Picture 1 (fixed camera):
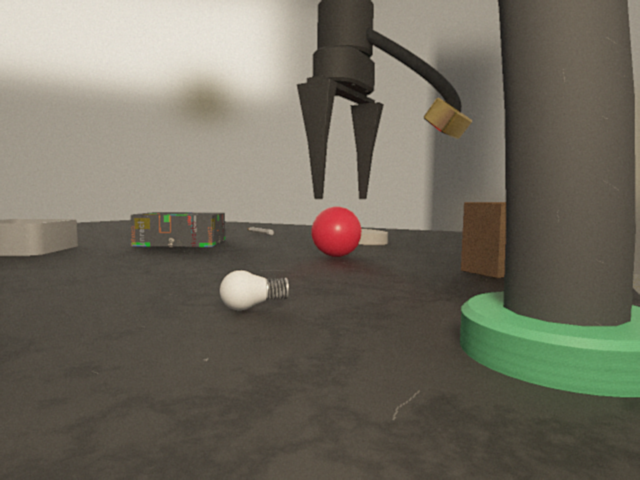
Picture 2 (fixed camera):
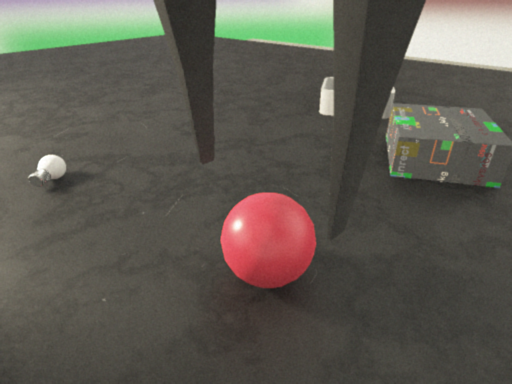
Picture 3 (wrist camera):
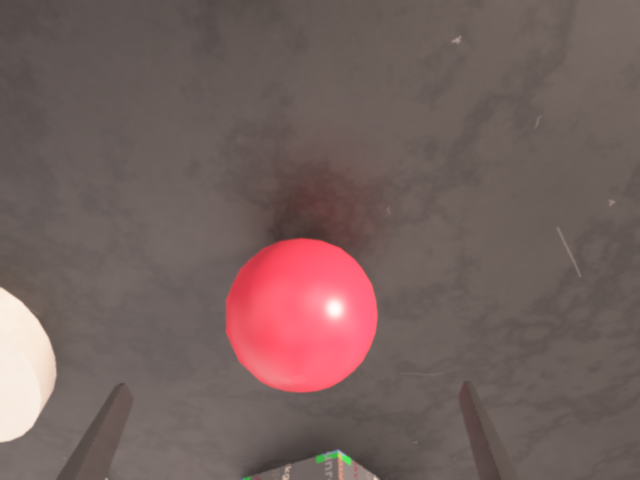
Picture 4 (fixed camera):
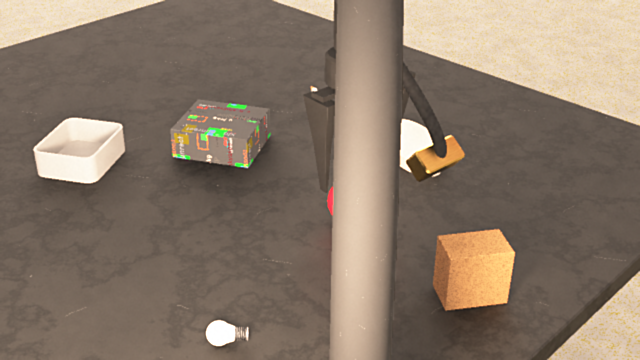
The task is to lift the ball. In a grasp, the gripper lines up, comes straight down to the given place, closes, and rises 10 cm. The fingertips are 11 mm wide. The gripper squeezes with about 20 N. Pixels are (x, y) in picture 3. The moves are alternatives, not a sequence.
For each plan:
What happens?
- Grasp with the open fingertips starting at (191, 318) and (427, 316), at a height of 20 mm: It's held firmly, and lifts cleanly.
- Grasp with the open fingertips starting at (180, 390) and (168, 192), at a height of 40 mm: The fingers miss it, and close on air.
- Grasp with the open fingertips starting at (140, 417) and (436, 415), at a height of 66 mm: The fingers miss it, and close on air.
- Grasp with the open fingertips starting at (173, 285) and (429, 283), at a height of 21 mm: It's held firmly, and lifts cleanly.
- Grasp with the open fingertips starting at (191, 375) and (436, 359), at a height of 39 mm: It slips out as the fingers close.
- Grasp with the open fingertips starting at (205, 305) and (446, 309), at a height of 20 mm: It's held firmly, and lifts cleanly.
